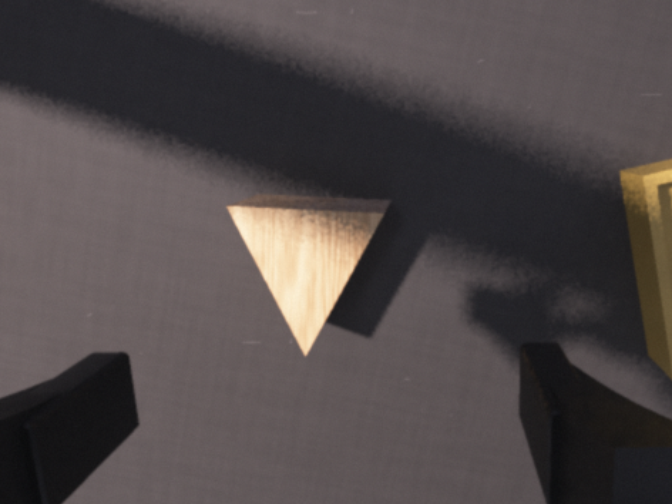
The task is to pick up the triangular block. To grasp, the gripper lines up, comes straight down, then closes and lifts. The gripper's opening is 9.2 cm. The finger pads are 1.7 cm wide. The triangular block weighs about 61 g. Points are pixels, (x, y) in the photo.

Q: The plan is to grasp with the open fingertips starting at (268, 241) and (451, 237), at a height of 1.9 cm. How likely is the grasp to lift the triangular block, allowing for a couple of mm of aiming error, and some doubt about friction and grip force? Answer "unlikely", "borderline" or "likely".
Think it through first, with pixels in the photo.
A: Way in: a finger hits the triangular block at (252, 254).
Answer: unlikely
